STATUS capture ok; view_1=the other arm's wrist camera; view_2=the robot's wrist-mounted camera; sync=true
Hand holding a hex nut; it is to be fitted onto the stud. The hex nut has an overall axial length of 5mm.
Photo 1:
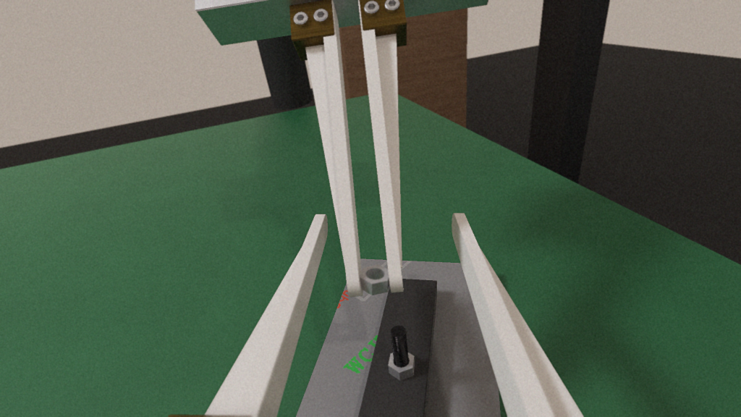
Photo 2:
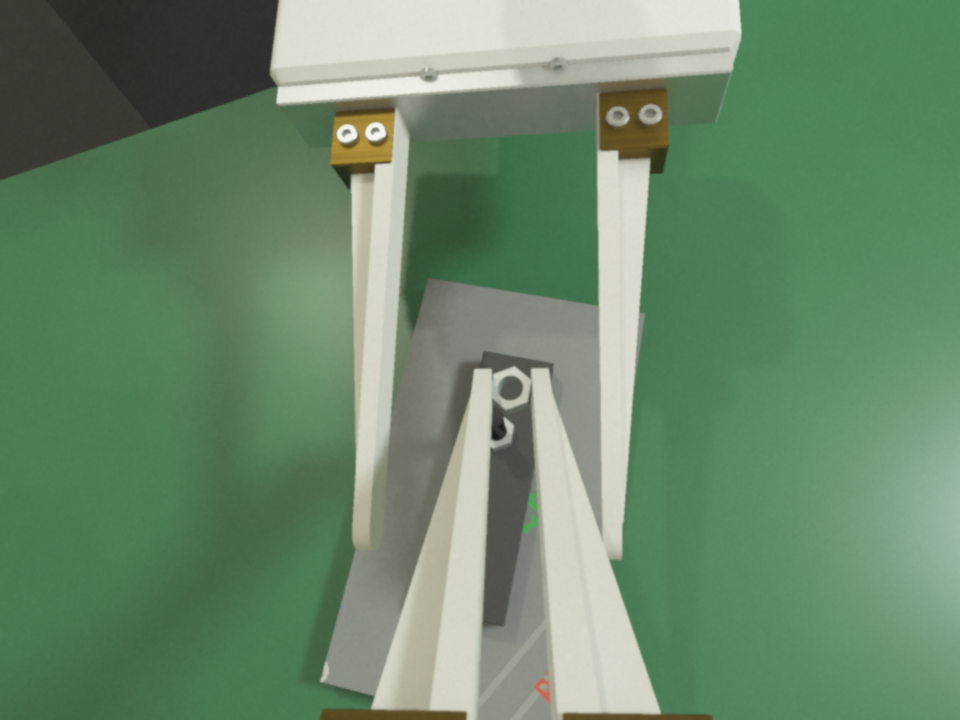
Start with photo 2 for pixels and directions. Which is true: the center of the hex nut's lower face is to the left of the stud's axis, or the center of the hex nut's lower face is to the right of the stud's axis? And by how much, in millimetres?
Right, 6.3 mm
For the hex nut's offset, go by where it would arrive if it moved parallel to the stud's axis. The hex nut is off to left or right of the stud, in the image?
Right
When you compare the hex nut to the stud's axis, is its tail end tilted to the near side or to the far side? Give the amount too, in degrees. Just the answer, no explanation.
Near side, 2 degrees
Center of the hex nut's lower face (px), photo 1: (375, 285)
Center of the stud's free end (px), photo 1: (398, 330)
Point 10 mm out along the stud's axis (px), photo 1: (396, 311)
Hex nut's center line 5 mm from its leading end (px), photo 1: (375, 274)
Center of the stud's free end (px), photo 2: (493, 417)
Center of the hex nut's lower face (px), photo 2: (512, 393)
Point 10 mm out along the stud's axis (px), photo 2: (491, 407)
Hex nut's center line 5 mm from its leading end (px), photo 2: (510, 388)
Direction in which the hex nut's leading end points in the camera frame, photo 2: [0.18, 0.29, 0.94]
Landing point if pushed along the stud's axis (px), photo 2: (515, 416)
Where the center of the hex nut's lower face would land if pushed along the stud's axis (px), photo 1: (381, 332)
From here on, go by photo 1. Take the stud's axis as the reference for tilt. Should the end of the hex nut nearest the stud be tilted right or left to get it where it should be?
right
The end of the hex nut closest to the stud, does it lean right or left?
It leans left.
